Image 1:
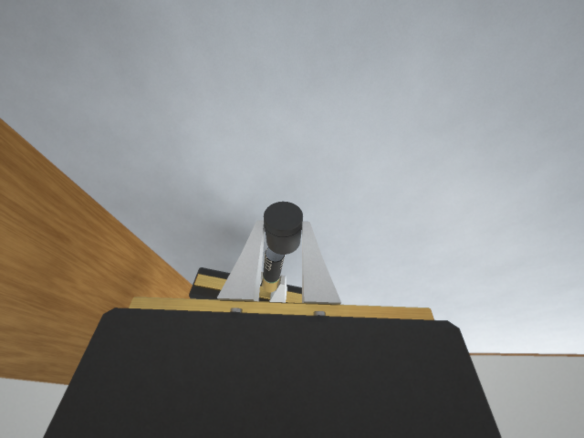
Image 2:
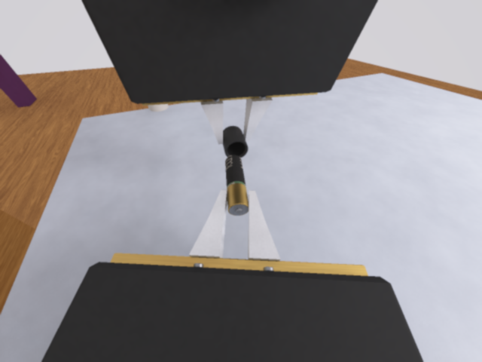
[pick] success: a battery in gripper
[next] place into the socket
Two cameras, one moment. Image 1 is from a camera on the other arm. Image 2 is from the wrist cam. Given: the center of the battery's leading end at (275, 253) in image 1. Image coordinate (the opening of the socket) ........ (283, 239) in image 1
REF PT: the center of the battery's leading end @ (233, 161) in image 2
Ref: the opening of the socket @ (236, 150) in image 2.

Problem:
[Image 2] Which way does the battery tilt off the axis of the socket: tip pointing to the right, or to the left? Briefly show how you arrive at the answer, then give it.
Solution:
Tip at (233, 161)
50 mm back along its center line: (238, 210)
If it were straight, that would be at (247, 211)
The difference has a component of 7.9 px to the left
At about 1.5 px/mm, that's 7.9 / 1.5 = 5.3 mm
Its rear end leans asin(5.3 / 50) = 6° that way, so its tip points to the right
Answer: right
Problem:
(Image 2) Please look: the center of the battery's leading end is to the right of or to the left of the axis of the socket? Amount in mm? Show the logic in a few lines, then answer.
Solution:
Tip at (233, 161), socket at (236, 150)
Gap along the axis ≈ 15.5 mm
Pushed straight in, it lands at (230, 150)
Its miss has a component of 6.0 px to the left
Scale that way ≈ 1.08 px/mm
Offset = 6.0 / 1.08 = 5.6 mm
Answer: 5.6 mm left
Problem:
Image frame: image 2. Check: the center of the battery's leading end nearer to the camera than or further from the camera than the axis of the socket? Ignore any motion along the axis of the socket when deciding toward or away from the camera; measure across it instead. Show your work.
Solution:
Image 2: tip at (233, 161), socket at (236, 150)
Image 1: tip at (275, 253), socket at (283, 239)
Let g be the gap along the axis, d the offset away from image 2's camera, and s the offset to the right in image 2
s ≈ -5.6 mm
In image 2 it looks 8.0 mm out along the axis: 0.65 g + 0.76 d + 0.02 s = 8.0
In image 1 it looks 9.6 mm out along the axis: 0.57 g - 0.79 d + 0.25 s = 9.6
Solving: g = 15.6 mm, d = -2.7 mm
Answer: nearer
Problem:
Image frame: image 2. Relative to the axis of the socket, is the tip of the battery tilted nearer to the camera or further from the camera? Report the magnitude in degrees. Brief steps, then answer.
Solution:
If it were straight, the battery would be seen about 44° from end-on
It's seen about 40° from end-on
Its rear end leans 44 - 40 = 4° nearer to the camera, so its tip points further from the camera
Answer: 4° further
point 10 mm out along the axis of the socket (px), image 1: (283, 247)
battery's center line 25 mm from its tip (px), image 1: (272, 270)
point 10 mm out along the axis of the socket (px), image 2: (238, 157)
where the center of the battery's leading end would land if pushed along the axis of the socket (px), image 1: (274, 241)
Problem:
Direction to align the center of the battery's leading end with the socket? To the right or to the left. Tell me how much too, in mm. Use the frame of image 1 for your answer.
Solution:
6.2 mm right
